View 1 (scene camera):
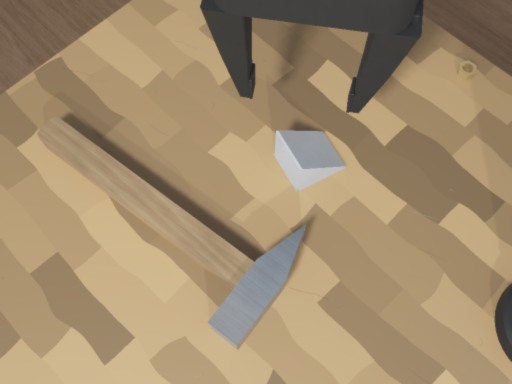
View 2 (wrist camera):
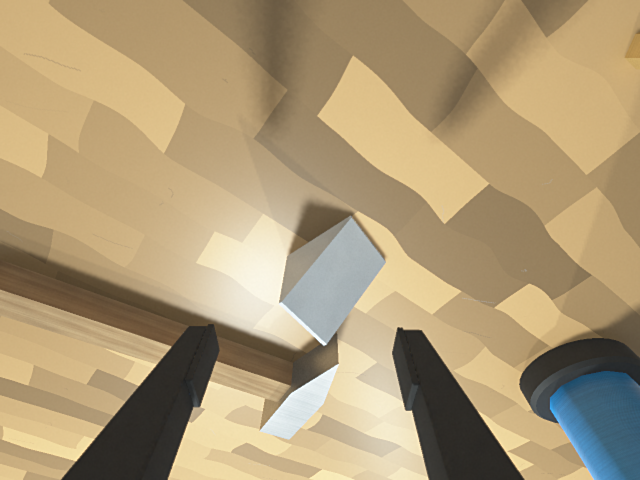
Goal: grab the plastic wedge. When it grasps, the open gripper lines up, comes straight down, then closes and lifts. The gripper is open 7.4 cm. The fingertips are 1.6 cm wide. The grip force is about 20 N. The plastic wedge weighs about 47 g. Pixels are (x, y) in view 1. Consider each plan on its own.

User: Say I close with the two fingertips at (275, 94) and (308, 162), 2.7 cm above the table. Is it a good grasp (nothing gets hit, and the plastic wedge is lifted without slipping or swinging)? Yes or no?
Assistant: No

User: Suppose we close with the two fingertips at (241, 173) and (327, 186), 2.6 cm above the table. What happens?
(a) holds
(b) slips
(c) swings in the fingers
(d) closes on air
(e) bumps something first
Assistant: b
